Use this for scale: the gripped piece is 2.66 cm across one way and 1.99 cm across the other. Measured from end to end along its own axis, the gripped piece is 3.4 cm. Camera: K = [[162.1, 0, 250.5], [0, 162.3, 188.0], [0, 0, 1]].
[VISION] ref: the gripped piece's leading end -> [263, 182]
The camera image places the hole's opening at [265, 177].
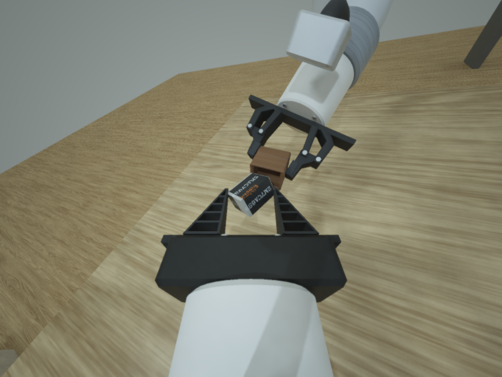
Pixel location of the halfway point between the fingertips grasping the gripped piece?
[251, 190]
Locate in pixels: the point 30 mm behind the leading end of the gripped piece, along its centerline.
[241, 201]
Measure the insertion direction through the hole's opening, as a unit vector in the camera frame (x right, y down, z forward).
[0.36, -0.73, 0.59]
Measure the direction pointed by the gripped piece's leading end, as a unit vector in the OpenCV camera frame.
[0.71, -0.61, 0.35]
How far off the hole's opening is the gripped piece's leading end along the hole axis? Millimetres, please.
12 mm
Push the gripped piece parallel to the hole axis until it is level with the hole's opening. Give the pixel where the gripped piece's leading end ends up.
[267, 174]
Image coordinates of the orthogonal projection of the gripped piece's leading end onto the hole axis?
[261, 186]
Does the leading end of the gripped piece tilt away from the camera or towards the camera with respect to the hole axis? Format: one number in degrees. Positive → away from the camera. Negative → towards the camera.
-12
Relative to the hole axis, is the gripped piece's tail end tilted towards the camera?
No
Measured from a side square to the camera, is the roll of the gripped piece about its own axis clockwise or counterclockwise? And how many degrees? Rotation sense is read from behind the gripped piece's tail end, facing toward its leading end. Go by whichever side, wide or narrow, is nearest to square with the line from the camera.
Clockwise, 33°
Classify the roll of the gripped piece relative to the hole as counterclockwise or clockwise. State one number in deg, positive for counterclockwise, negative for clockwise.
30
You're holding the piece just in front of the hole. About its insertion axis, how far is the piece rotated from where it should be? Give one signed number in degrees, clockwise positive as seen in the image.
-30°
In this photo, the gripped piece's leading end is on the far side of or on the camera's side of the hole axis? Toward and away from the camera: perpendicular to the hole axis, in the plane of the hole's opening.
Camera's side
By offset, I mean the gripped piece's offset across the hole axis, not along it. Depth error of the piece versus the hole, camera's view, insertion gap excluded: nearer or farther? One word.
nearer
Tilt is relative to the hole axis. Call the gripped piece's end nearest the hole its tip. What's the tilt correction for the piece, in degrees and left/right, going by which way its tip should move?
22° left
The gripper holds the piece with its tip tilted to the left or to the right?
The tip is tilted to the right.
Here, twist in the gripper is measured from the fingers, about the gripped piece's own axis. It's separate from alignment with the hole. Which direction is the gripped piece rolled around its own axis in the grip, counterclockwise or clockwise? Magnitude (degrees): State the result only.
Counterclockwise, 35°
